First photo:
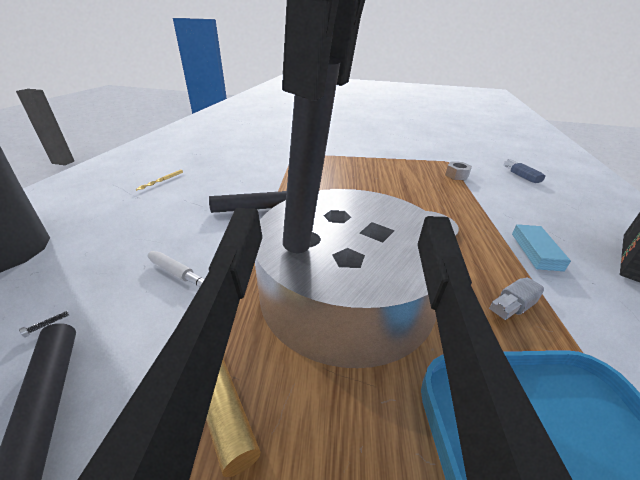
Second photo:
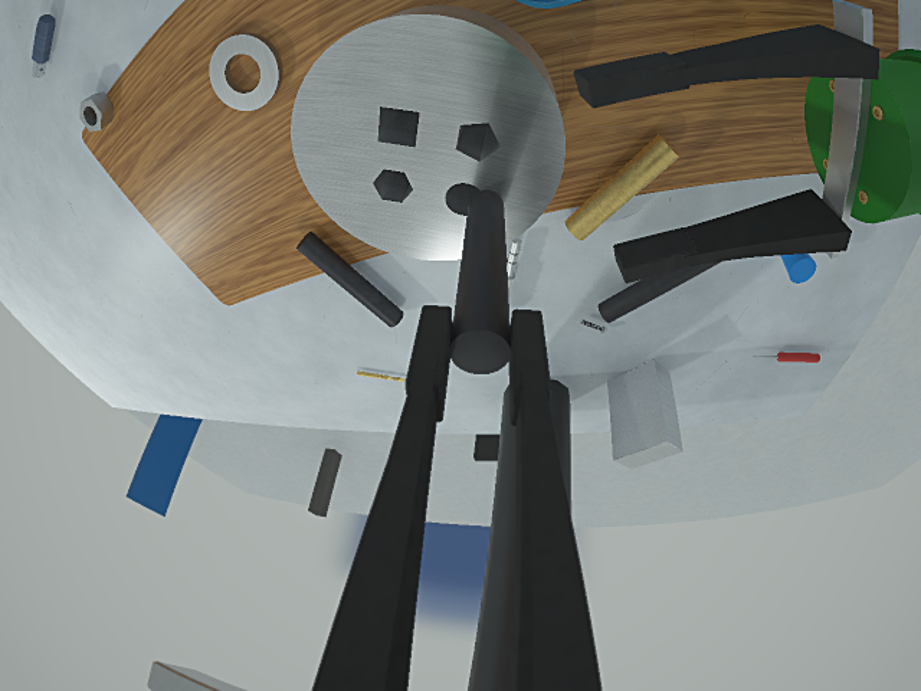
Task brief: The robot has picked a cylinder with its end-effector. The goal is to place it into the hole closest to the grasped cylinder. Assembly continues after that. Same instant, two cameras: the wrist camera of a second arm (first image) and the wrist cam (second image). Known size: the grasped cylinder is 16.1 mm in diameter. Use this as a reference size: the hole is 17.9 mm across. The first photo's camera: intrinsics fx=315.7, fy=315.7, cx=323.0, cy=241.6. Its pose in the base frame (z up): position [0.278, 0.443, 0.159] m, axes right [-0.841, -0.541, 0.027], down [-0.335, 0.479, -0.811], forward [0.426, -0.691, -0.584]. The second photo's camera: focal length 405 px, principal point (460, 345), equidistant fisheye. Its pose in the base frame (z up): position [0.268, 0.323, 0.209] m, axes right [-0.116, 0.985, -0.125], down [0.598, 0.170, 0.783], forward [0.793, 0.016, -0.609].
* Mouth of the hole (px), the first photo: (306, 239)
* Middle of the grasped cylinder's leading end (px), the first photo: (296, 243)
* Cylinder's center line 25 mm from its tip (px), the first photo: (300, 208)
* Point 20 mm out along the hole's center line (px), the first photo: (305, 210)
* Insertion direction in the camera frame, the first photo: [-0.03, 0.81, 0.58]
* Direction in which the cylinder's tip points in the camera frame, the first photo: [-0.15, 0.73, 0.67]
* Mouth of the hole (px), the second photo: (464, 199)
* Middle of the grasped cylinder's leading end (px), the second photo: (486, 206)
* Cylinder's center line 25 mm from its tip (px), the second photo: (485, 230)
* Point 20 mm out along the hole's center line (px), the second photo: (458, 224)
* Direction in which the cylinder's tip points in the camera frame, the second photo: [0.07, -0.68, 0.73]
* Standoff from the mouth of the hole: 3.1 mm
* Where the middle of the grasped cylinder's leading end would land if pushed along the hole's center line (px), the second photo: (486, 202)
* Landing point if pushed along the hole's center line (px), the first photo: (296, 247)

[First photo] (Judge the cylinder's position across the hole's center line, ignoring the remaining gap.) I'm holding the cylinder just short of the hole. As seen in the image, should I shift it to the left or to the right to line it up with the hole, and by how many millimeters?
To the right, 5.7 mm

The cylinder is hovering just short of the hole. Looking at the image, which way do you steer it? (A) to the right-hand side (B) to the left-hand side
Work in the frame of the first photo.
A

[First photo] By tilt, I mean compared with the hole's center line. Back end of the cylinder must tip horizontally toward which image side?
Left

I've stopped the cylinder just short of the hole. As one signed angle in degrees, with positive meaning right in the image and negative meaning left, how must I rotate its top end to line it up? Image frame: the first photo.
-6.4°

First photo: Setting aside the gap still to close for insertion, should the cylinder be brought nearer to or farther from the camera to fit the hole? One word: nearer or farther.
farther

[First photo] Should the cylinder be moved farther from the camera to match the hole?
Yes

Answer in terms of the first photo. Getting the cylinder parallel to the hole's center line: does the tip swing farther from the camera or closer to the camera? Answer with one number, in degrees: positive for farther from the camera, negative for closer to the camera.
-7.4
